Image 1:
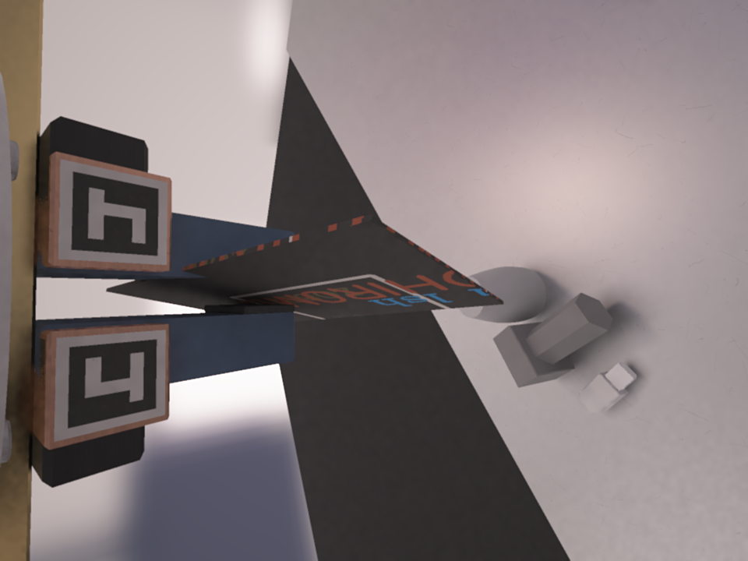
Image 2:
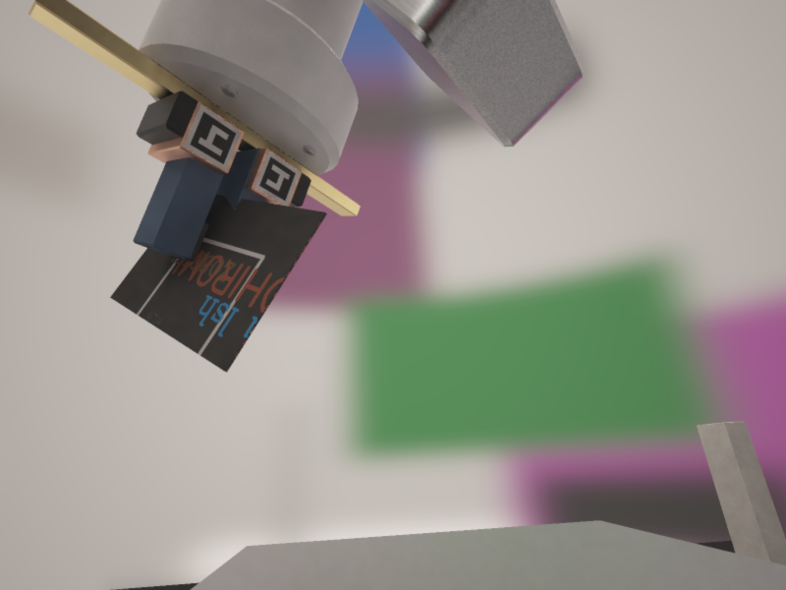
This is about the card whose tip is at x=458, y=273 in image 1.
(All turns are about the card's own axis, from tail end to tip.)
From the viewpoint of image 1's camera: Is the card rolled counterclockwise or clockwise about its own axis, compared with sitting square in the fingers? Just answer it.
clockwise
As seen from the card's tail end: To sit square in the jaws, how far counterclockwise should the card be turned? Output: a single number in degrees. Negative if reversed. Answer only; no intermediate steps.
-12.6
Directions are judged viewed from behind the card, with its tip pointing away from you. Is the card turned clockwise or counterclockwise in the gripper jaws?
counterclockwise
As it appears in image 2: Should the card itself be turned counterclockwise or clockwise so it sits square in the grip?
counterclockwise
